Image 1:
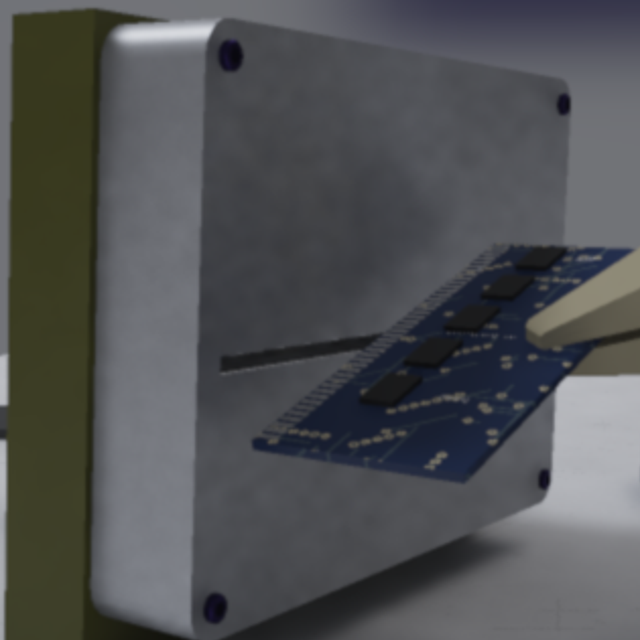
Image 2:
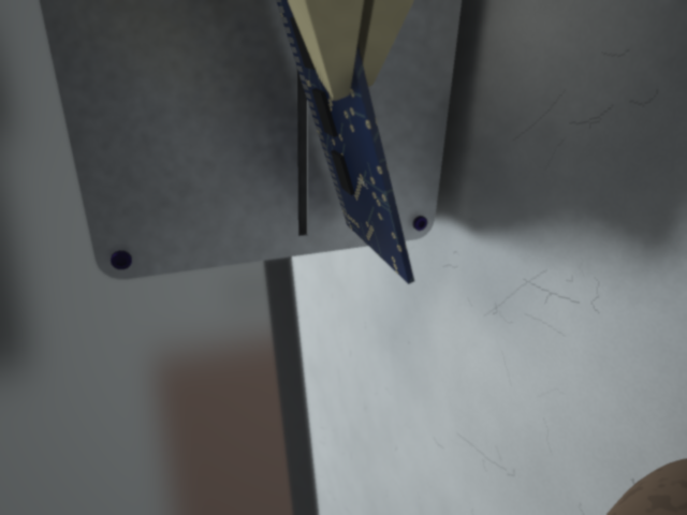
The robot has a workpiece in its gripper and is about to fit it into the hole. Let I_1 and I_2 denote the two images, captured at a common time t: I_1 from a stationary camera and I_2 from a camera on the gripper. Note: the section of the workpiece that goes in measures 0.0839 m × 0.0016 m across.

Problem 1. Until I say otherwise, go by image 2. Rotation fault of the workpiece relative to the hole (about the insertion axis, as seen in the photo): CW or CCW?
CCW
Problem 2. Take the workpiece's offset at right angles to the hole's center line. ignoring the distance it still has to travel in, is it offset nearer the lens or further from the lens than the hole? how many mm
nearer the lens, 2.0 mm
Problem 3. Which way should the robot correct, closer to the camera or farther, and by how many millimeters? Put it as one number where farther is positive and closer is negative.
+2.0 mm
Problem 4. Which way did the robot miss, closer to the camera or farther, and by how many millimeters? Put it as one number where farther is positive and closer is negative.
-2.0 mm
